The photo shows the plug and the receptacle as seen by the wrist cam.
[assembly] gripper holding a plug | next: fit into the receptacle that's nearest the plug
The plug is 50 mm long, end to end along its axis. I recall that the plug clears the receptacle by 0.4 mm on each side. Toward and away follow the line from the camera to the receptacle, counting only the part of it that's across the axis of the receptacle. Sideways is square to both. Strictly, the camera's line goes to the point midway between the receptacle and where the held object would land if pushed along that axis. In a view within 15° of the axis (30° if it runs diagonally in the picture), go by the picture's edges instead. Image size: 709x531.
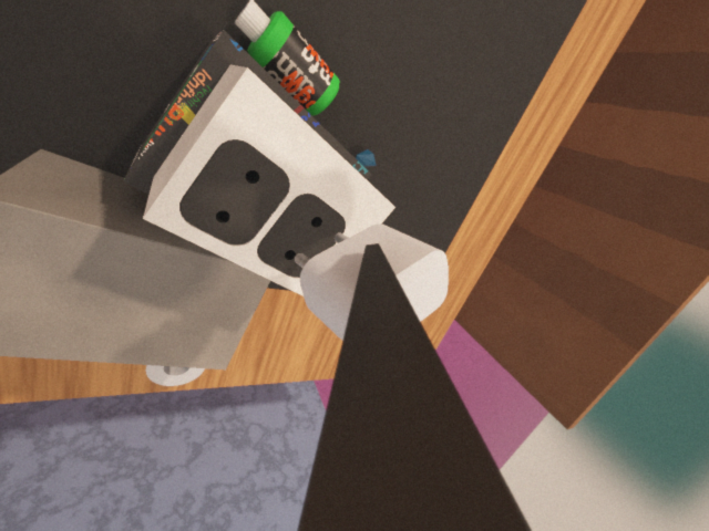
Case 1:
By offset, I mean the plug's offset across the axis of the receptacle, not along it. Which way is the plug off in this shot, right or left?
It's off to the right.

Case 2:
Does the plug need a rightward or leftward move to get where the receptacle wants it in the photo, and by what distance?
Leftward, 3.5 mm

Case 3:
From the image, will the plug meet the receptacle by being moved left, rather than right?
Yes

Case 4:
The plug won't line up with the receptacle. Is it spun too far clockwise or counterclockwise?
It's spun 37° too far clockwise.

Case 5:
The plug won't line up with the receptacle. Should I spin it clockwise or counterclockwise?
Spin it 37° counterclockwise.

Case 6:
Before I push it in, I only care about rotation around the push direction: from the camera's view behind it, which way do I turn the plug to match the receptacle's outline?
Counterclockwise

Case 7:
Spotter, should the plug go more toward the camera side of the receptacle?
No

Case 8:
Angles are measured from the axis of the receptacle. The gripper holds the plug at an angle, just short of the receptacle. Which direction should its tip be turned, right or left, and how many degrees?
Right, 14 degrees

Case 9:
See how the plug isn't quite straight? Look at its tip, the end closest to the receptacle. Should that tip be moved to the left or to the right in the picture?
Right

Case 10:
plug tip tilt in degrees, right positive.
-14
